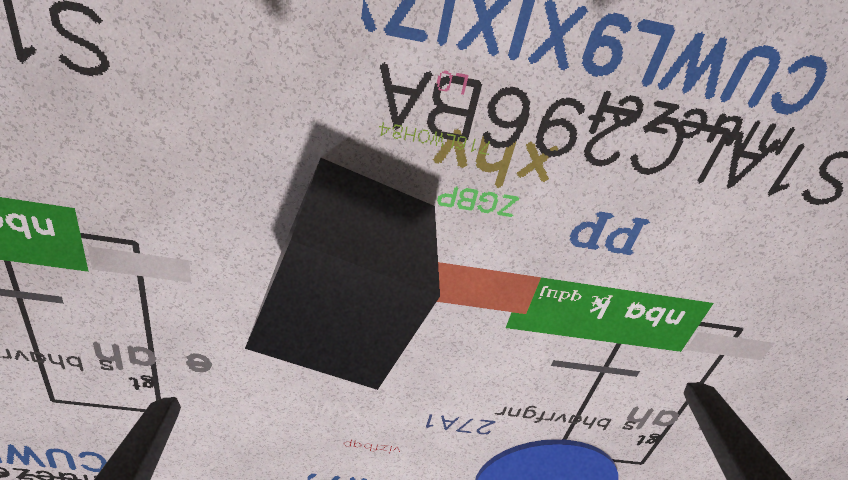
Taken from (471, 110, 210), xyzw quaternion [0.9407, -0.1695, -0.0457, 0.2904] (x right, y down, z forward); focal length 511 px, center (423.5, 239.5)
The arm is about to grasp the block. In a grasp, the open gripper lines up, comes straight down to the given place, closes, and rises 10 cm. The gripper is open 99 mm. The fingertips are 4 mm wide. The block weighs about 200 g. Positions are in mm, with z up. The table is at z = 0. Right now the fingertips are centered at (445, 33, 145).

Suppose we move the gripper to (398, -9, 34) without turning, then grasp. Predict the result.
It's held firmly, and lifts cleanly.

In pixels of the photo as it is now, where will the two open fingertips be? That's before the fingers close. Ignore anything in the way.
(243, 276) and (469, 269)

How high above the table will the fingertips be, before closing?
34 mm
